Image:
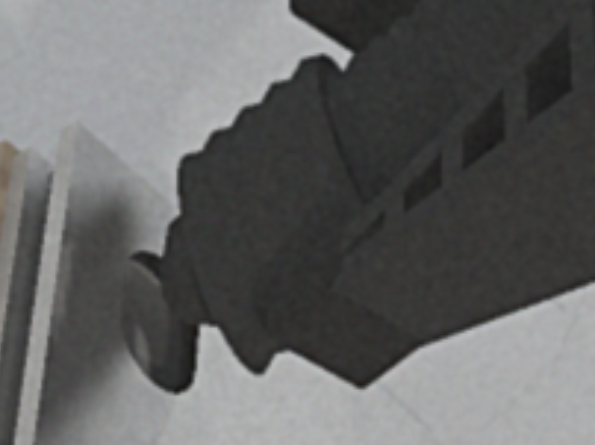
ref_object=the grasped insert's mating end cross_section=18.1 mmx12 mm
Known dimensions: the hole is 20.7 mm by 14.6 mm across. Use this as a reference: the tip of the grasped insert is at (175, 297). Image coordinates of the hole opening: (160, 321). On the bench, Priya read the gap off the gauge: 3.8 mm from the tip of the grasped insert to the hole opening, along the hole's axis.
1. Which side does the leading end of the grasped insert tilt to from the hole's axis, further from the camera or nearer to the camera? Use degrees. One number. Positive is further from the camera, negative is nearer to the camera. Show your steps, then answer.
If it were straight, the grasped insert would be seen about 59° from end-on
It's seen about 70° from end-on
Its rear end leans 70 - 59 = 11° further from the camera, so its leading end points nearer to the camera
Final answer: -11

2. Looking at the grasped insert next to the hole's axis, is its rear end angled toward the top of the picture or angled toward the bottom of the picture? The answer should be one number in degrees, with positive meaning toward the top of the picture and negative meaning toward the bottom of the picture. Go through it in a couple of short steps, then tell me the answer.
Leading end at (175, 297)
50 mm back along its center line: (485, 52)
If it were straight, that would be at (507, 132)
The difference has a component of 83.8 px toward the top of the picture
At about 8.63 px/mm, that's 83.8 / 8.63 = 9.7 mm
Its rear end leans asin(9.7 / 50) = 11° that way, so its leading end points toward the bottom of the picture
Final answer: 11

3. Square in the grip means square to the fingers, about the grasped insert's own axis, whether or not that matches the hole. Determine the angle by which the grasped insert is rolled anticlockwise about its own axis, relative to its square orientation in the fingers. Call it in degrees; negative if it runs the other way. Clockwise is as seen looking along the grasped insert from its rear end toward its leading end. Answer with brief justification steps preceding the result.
Across its leading end, its midline runs from (160, 285) to (190, 309)
Square in the fingers, that would run from (160, 285) to (190, 309)
So it's rolled about 0°
Final answer: 0

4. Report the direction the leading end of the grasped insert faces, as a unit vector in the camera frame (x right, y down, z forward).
[-0.77, 0.56, 0.30]

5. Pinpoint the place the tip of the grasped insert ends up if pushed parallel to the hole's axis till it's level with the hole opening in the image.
(152, 308)

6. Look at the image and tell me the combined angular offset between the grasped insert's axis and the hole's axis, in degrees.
15
